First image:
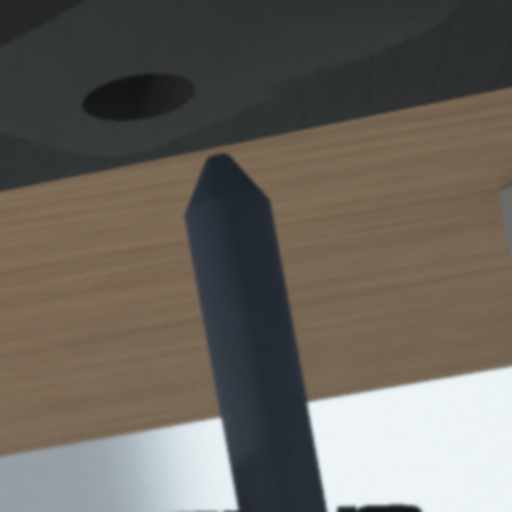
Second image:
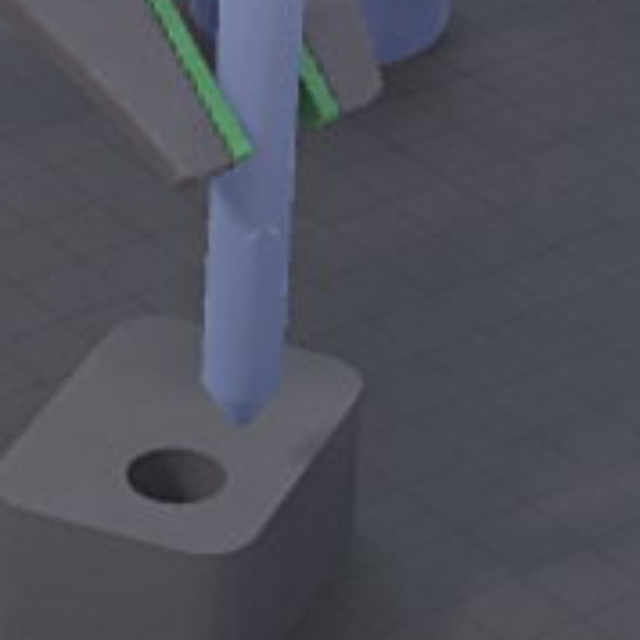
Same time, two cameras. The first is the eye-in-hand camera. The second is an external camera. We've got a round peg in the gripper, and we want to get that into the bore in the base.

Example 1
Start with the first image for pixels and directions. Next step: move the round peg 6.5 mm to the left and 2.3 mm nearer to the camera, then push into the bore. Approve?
Yes. It's already straight, so go ahead.
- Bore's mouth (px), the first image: (139, 98)
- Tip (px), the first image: (217, 157)
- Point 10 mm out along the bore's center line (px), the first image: (157, 199)
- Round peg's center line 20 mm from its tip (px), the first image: (254, 357)
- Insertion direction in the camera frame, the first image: [-0.18, -0.98, 0.04]
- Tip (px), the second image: (239, 420)
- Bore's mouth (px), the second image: (176, 475)
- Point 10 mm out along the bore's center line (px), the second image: (179, 397)
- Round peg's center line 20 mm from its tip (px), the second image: (248, 260)
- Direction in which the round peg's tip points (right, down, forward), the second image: [-0.04, 0.89, 0.46]
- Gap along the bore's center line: 6.3 mm
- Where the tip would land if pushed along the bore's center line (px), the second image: (237, 469)
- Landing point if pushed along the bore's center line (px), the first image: (206, 95)
